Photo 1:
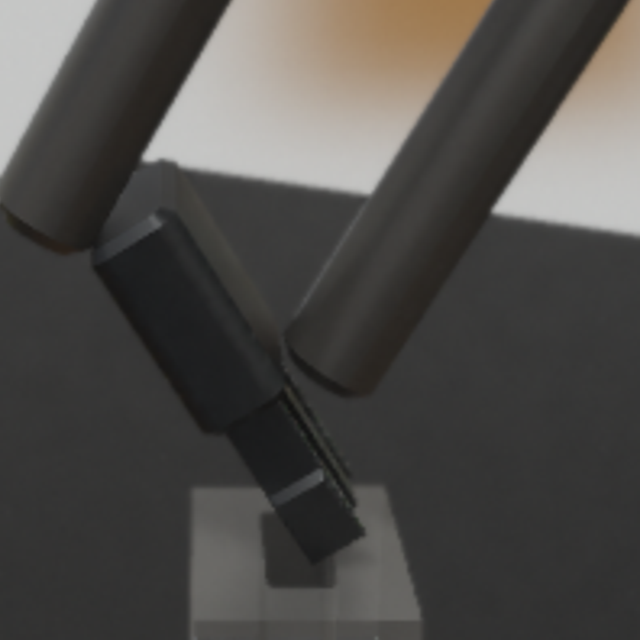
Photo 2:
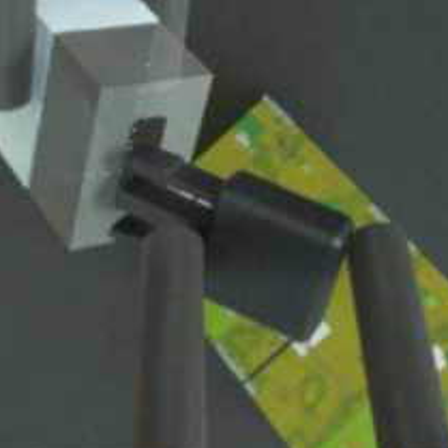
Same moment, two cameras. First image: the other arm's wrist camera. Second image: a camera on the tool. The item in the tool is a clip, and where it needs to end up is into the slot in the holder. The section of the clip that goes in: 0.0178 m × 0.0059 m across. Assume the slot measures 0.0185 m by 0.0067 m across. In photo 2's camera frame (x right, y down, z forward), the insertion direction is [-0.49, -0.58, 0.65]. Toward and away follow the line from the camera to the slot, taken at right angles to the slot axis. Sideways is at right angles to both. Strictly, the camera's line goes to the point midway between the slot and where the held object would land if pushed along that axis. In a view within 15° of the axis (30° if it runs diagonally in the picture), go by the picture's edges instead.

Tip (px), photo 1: (332, 515)
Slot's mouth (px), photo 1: (297, 548)
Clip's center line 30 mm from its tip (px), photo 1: (168, 262)
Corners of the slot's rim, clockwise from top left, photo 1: (259, 511), (324, 511), (339, 588), (267, 588)
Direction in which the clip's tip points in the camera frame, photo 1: [0.54, 0.76, 0.38]
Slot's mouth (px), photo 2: (139, 164)
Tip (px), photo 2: (124, 189)
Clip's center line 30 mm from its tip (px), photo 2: (292, 266)
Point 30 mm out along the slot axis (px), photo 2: (238, 282)
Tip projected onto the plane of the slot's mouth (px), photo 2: (117, 181)
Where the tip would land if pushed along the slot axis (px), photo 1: (331, 536)

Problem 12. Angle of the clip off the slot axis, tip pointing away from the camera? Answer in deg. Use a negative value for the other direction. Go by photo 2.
-21

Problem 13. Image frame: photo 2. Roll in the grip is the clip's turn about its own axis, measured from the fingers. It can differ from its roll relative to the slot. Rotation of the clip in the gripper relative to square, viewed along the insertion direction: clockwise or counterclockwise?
Clockwise

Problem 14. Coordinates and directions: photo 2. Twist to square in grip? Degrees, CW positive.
-25°

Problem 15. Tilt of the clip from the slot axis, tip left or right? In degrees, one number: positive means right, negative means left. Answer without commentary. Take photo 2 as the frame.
-25

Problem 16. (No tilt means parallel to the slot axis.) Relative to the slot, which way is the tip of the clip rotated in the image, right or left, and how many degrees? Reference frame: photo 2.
Left, 25 degrees

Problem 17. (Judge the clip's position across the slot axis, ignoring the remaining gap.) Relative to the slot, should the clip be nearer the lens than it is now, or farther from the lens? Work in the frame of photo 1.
Nearer

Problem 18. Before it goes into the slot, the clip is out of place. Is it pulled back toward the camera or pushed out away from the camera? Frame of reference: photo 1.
Pushed out

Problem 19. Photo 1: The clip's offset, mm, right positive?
3 mm

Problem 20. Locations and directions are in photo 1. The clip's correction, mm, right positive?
-3 mm
